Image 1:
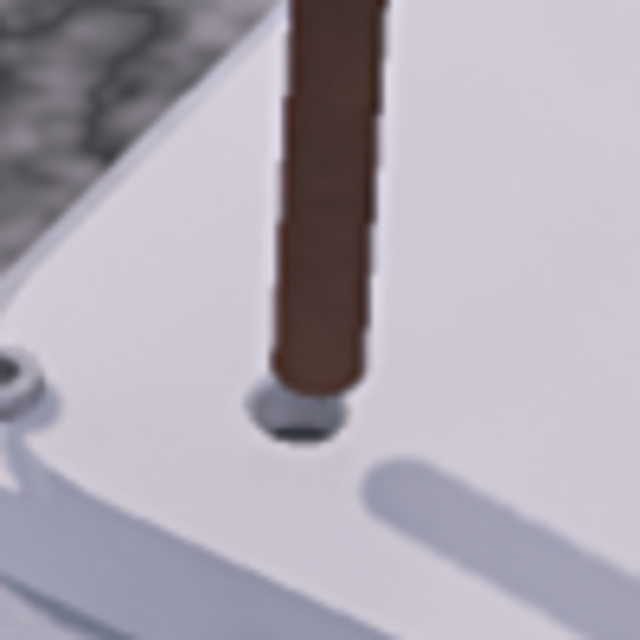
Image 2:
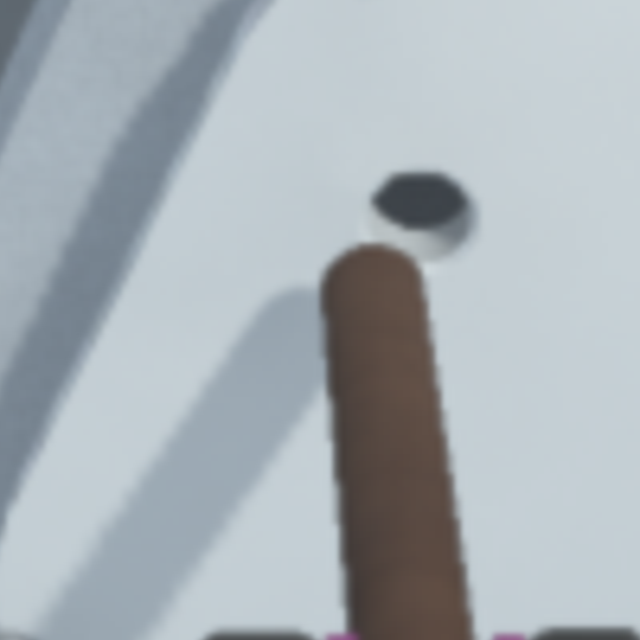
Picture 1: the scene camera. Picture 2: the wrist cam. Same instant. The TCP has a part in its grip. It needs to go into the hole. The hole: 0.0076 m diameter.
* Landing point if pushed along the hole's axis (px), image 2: (373,240)
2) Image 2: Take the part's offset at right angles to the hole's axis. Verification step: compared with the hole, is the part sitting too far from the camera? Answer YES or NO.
YES
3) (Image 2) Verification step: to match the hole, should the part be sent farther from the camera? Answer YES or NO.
NO
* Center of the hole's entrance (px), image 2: (419,221)
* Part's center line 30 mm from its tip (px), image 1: (336,45)
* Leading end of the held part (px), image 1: (318,367)
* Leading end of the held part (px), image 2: (372,288)
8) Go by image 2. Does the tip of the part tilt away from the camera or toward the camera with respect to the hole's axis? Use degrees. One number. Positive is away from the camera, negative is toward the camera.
-1
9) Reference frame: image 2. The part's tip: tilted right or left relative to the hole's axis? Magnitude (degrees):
Left, 4°
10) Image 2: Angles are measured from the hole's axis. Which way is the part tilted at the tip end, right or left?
Left
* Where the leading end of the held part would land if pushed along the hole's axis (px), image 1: (316,436)
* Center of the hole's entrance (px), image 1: (301,405)
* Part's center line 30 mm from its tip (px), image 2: (400,539)
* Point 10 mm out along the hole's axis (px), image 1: (304,307)
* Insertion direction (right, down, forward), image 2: [0.05, -0.36, 0.93]
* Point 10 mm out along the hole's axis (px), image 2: (419,291)
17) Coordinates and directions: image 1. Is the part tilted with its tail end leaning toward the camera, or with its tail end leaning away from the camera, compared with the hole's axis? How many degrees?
Away, 4°
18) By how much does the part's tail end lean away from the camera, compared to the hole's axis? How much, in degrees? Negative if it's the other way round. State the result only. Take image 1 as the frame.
4
